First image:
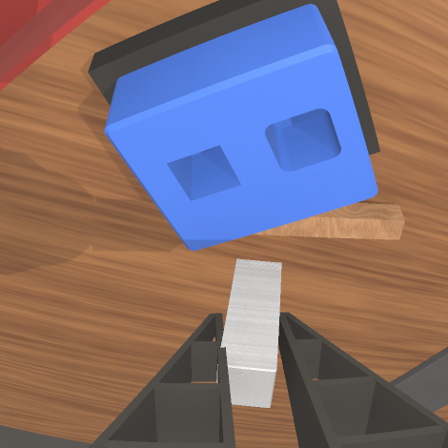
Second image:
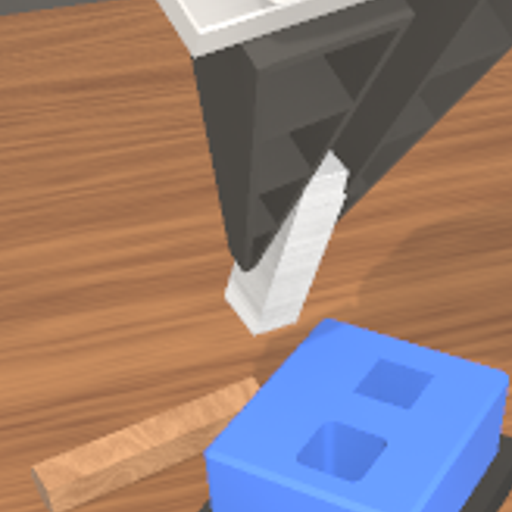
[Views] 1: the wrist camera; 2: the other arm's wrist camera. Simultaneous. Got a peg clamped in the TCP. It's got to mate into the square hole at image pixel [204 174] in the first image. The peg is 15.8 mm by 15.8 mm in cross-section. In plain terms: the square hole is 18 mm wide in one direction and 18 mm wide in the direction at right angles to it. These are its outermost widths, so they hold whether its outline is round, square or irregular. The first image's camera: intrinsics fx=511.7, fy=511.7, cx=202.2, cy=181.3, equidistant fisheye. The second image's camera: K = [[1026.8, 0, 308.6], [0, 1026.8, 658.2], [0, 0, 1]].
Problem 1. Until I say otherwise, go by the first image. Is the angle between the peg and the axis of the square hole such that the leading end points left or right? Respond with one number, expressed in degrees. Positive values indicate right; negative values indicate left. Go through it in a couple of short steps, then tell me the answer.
Leading end at (257,278)
50 mm back along its center line: (245,378)
If it were straight, that would be at (267,408)
The difference has a component of 21.7 px left
At about 3.44 px/mm, that's 21.7 / 3.44 = 6.3 mm
Its tail end leans asin(6.3 / 50) = 7° that way, so its leading end points right
Answer: +7
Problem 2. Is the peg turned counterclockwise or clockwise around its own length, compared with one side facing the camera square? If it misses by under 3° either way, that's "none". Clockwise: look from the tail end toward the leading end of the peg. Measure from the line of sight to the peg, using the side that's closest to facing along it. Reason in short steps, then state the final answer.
Across its leading end, its midline runs from (235,276) to (279,280)
Square to the camera, that would run from (235,276) to (279,280)
So it's rolled about 0°
Answer: none
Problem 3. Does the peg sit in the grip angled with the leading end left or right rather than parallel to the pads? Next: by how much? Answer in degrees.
right, 9°
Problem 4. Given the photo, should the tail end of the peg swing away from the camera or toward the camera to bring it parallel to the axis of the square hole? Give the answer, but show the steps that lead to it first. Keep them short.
If it were straight, the peg would be seen about 54° from end-on
It's seen about 35° from end-on
Its tail end leans 54 - 35 = 19° toward the camera, so its leading end points away from the camera
Answer: away
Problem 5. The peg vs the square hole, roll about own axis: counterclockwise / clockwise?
clockwise
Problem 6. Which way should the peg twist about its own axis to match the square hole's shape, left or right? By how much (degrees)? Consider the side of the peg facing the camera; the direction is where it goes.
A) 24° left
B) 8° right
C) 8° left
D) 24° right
A
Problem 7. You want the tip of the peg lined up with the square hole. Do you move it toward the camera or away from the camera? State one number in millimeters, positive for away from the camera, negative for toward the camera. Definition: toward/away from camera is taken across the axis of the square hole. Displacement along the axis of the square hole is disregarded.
-41.0
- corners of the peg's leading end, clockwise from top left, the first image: (236,258), (281,262), (277,298), (234,293)
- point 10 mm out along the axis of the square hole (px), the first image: (204,196)
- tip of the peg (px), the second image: (260,310)
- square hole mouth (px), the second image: (394,383)
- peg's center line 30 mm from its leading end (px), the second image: (288,229)
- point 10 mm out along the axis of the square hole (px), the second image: (395,354)
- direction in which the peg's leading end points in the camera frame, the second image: [-0.30, 0.45, 0.84]
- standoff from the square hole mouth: 11.6 mm
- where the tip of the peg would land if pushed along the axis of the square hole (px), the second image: (262,343)
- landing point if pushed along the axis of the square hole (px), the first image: (255,253)
